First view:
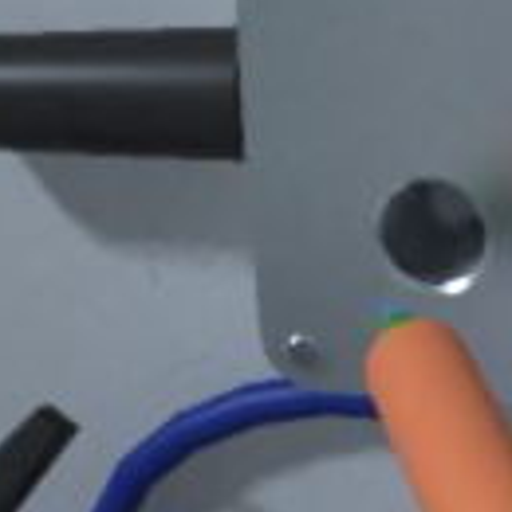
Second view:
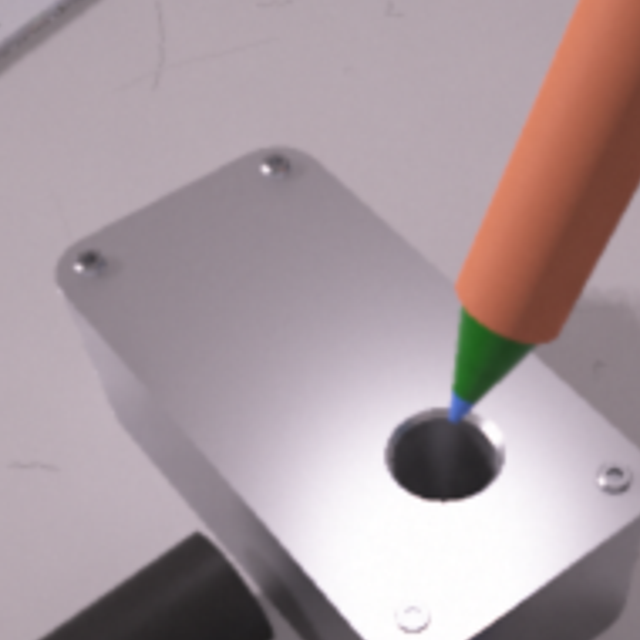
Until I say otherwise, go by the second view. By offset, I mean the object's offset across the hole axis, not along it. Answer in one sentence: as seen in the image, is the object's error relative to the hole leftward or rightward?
Its error is rightward.
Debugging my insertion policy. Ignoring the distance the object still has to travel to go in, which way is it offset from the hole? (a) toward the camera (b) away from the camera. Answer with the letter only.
a
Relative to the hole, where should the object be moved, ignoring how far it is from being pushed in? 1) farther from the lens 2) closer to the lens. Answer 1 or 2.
1
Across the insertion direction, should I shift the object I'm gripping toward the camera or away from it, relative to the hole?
I should shift it away from the camera.
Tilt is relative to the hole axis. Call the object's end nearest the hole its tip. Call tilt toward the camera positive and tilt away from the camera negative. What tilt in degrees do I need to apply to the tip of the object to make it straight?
-13°
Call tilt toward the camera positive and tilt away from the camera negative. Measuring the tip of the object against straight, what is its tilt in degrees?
+13°
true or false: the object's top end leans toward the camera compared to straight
false
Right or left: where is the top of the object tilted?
right
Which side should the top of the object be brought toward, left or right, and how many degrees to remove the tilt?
Left, 23°
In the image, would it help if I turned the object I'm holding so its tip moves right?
Yes
